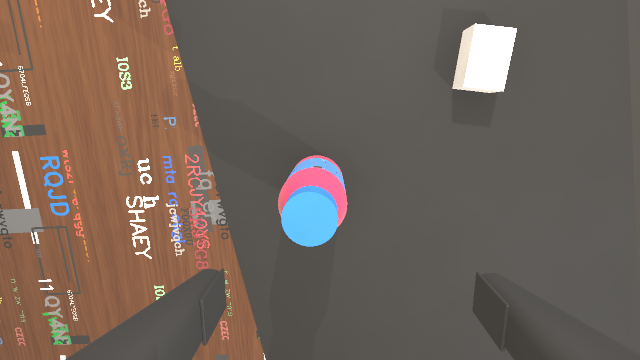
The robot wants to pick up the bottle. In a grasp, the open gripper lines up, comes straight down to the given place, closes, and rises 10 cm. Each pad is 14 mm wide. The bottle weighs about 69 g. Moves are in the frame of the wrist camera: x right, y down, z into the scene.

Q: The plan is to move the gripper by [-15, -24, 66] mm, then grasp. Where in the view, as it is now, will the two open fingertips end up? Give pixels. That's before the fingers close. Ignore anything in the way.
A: [231, 202] and [386, 203]

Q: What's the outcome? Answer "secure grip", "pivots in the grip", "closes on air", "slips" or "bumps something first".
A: secure grip

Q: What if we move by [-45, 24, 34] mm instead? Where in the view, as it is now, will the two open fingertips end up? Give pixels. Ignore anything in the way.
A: [142, 317] and [329, 321]

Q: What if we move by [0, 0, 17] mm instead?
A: [237, 273] and [453, 276]

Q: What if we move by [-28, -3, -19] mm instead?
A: [101, 299] and [398, 303]

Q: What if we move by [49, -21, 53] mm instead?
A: [357, 209] and [526, 210]

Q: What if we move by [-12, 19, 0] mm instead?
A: [190, 347] and [437, 351]

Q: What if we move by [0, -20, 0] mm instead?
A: [224, 225] and [472, 227]

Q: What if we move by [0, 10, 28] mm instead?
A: [244, 291] and [442, 294]
